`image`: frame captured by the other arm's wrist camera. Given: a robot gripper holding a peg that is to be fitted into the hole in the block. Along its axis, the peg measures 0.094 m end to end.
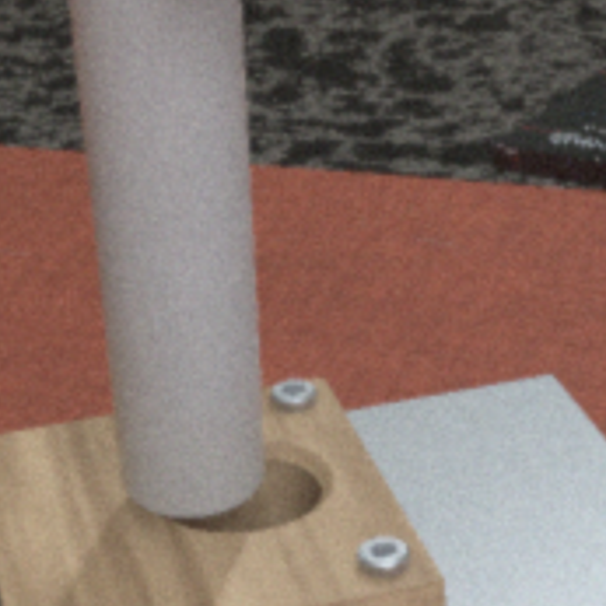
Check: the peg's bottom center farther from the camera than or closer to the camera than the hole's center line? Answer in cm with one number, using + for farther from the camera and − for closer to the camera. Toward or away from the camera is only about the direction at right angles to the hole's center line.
-0.2
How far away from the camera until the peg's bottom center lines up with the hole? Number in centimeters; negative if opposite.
+0.2
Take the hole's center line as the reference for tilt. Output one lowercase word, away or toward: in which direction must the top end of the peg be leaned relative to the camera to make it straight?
away
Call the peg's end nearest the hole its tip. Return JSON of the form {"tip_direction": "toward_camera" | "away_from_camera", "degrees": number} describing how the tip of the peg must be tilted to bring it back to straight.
{"tip_direction": "toward_camera", "degrees": 9}
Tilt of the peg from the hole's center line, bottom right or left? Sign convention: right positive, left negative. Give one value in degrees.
-1
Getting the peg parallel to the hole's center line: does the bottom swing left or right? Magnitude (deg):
Right, 1°
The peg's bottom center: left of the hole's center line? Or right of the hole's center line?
Left
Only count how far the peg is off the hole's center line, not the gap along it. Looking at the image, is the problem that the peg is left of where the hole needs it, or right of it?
It's left of it.
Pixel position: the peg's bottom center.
(193, 470)
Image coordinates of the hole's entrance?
(242, 484)
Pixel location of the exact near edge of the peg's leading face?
(196, 516)
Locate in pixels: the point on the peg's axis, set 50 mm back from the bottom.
(163, 101)
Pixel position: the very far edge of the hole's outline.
(238, 446)
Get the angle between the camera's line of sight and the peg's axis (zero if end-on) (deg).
51°
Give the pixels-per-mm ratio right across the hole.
8.2
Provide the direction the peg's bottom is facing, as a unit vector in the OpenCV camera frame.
[0.03, 0.80, 0.60]
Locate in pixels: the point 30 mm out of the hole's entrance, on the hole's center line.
(221, 259)
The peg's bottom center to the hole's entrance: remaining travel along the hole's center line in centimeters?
0.4 cm
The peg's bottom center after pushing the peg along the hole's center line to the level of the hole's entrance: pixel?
(195, 498)
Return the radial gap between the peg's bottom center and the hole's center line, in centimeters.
0.6 cm
